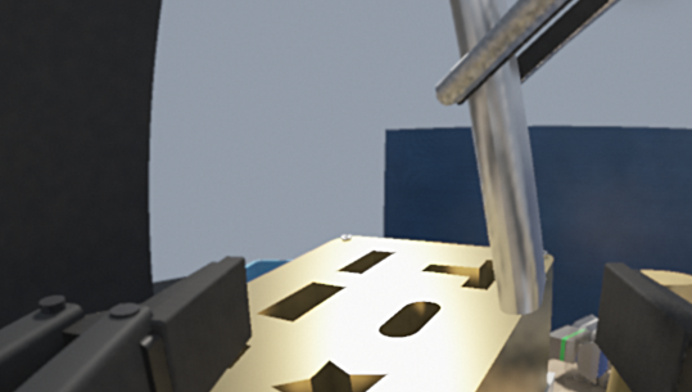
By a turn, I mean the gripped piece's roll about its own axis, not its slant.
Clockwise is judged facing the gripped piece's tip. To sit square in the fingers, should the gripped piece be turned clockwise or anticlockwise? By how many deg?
anticlockwise, 15°

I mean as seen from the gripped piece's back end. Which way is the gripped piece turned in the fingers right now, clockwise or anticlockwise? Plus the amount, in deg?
anticlockwise, 15°
